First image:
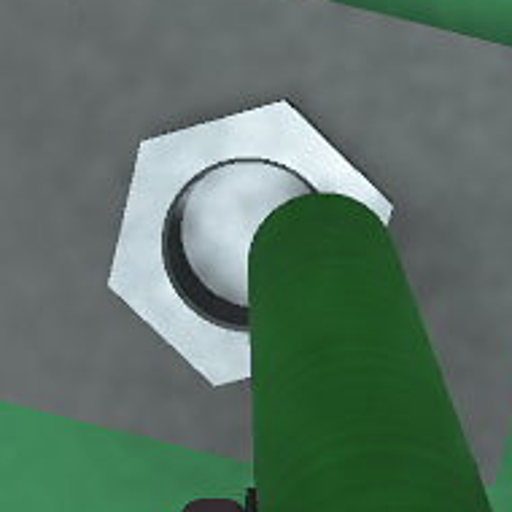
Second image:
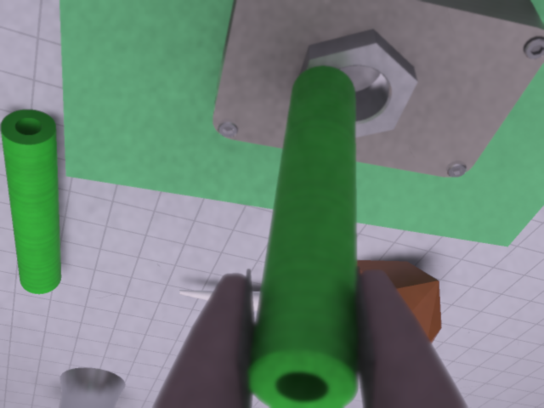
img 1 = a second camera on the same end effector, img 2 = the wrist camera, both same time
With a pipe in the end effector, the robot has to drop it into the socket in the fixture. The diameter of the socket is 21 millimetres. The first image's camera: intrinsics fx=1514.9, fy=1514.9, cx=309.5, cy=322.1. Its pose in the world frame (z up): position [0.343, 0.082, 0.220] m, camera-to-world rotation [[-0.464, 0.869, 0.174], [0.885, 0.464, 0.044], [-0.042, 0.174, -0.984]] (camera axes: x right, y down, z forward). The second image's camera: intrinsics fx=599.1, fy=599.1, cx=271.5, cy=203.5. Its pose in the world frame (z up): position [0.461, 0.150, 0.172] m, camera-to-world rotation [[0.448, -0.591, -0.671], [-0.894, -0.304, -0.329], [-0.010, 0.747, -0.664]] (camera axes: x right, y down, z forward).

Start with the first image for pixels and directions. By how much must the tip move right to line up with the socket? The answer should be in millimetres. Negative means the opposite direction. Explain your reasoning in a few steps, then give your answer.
Tip at [321, 264], socket at [249, 245]
Gap along the axis ≈ 1.8 mm
Pushed straight in, it lands at [322, 262]
Its miss has a component of 73.3 px right
Scale that way ≈ 7.9 px/mm
Offset = 73.3 / 7.9 = 9.3 mm
=> -9.3
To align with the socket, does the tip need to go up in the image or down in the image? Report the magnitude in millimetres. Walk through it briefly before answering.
Tip at [321, 264], socket at [249, 245]
Gap along the axis ≈ 1.8 mm
Pushed straight in, it lands at [322, 262]
Its miss has a component of 16.6 px down in the image
Scale that way ≈ 7.85 px/mm
Offset = 16.6 / 7.85 = 2.1 mm
=> up, 2.1 mm
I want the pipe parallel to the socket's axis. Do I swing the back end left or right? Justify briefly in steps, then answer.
Tip at [321, 264]
50 mm back along its center line: [351, 415]
If it were straight, that would be at [303, 338]
The difference has a component of 47.9 px right
At about 10.71 px/mm, that's 47.9 / 10.71 = 4.5 mm
Its back end leans asin(4.5 / 50) = 5° that way, so its tip points left
=> left
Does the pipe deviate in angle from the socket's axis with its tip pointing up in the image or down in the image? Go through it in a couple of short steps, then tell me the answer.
Tip at [321, 264]
50 mm back along its center line: [351, 415]
If it were straight, that would be at [303, 338]
The difference has a component of 78.4 px down in the image
At about 10.48 px/mm, that's 78.4 / 10.48 = 7.5 mm
Its back end leans asin(7.5 / 50) = 9° that way, so its tip points up in the image
=> up
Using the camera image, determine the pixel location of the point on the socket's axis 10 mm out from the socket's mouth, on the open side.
[242, 256]
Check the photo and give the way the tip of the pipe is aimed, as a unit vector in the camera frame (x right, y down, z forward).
[-0.05, -0.32, 0.95]
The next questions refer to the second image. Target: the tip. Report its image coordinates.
[323, 94]
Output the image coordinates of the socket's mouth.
[353, 96]
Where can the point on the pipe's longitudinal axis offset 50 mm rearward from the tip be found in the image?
[315, 203]
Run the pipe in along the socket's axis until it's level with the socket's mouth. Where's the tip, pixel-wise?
[322, 91]
